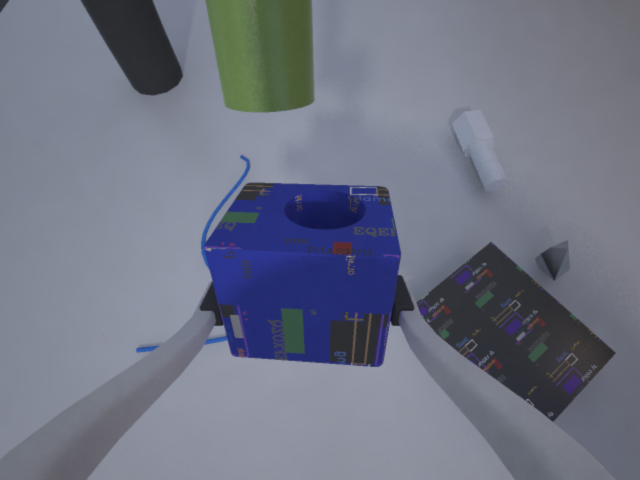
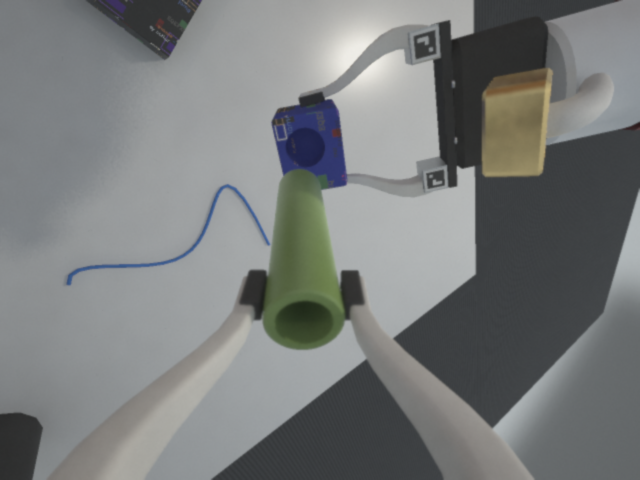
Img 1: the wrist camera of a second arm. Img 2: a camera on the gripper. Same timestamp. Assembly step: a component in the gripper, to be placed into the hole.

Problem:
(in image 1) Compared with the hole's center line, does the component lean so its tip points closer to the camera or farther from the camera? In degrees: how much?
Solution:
farther, 1 degree
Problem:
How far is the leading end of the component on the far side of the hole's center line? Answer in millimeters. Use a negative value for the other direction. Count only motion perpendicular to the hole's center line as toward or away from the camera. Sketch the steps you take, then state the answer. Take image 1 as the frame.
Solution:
Image 1: tip at (270, 100), hole at (325, 208)
Image 2: tip at (299, 189), hole at (305, 148)
Let g be the gap along the axis, d the offset away from image 1's camera, and s the offset to the right in image 1
s ≈ -14.1 mm
In image 1 it looks 28.6 mm out along the axis: 0.88 g + 0.47 d + 0.04 s = 28.6
In image 2 it looks -3.1 mm across the axis (right is positive): -0.94 d - 0.34 s = -3.1
Solving: g = 28.7 mm, d = 8.4 mm
=> 8.4
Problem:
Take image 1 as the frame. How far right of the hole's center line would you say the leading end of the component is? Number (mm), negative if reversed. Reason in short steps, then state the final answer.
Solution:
Tip at (270, 100), hole at (325, 208)
Gap along the axis ≈ 28.6 mm
Pushed straight in, it lands at (278, 197)
Its miss has a component of 45.8 px left
Scale that way ≈ 3.25 px/mm
Offset = 45.8 / 3.25 = 14.1 mm
=> -14.1
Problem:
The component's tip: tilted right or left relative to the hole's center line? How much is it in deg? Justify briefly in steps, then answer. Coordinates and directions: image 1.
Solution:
Tip at (270, 100)
20 mm back along its center line: (260, 9)
If it were straight, that would be at (262, 9)
The difference has a component of 1.2 px left
At about 4.33 px/mm, that's 1.2 / 4.33 = 0.3 mm
Its rear end leans asin(0.3 / 20) = 1° that way, so its tip points right
=> right, 1 degree
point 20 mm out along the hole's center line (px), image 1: (325, 141)
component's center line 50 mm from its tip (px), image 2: (301, 232)
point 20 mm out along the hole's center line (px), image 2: (305, 157)
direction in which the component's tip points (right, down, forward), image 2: [-0.07, -0.51, 0.86]
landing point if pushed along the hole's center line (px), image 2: (300, 173)
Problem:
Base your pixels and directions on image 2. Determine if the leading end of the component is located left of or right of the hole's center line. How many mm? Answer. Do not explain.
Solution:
left, 2.7 mm
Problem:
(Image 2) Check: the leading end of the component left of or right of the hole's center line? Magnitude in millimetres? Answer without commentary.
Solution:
left, 2.7 mm
